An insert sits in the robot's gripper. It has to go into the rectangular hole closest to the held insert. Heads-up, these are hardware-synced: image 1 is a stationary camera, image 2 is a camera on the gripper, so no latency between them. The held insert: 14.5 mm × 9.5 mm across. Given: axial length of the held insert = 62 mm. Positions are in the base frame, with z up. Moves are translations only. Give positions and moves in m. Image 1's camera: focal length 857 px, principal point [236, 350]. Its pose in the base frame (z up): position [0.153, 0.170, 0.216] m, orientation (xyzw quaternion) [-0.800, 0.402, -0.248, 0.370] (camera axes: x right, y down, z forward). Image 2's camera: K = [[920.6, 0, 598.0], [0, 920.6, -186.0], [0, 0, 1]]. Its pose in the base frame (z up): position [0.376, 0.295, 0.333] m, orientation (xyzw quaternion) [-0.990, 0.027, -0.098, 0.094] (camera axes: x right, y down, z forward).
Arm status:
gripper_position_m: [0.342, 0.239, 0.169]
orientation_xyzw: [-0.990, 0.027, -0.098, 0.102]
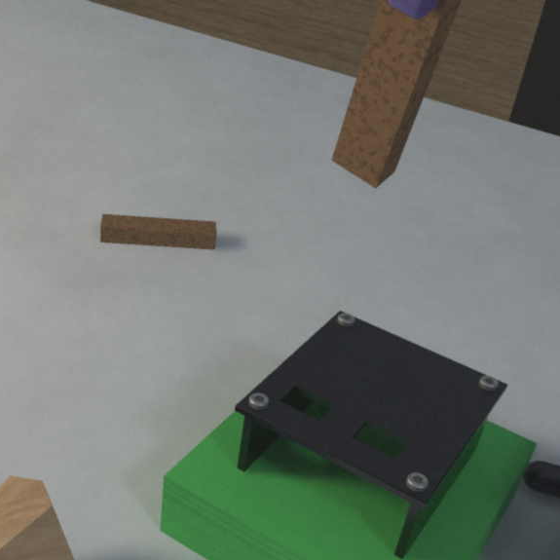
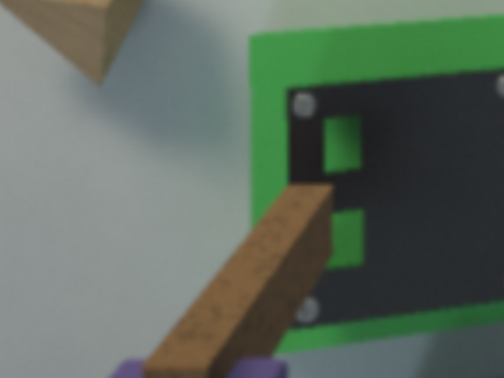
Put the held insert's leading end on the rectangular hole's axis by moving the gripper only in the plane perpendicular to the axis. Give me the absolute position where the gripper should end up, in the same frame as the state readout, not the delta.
[0.342, 0.241, 0.169]
